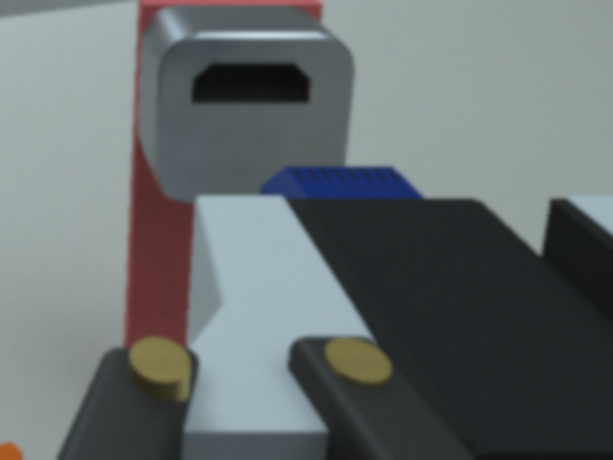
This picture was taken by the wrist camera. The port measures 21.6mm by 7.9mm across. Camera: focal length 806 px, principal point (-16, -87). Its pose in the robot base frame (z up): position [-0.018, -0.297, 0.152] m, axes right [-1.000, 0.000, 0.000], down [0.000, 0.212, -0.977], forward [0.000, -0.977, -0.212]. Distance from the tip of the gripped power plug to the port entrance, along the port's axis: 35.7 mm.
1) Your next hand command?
It's lined up and straight, so push it straight in.

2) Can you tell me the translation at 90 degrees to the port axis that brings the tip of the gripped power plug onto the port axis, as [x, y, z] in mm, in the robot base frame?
[0.1, 0.0, -0.1]

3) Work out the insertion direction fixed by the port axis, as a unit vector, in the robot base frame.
[0.00, -1.00, 0.00]

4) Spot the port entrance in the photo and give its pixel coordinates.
(251, 83)

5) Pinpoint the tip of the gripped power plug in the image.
(335, 190)

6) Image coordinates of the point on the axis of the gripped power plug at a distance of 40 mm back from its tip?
(525, 432)

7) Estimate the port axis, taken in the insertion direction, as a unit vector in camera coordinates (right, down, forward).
[0.00, -0.21, 0.98]

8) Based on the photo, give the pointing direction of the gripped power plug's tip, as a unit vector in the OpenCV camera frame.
[0.00, -0.21, 0.98]

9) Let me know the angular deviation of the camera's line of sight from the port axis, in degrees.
30°

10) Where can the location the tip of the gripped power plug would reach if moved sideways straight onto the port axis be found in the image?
(335, 190)

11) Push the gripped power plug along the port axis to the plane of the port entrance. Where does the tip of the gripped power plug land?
(252, 82)
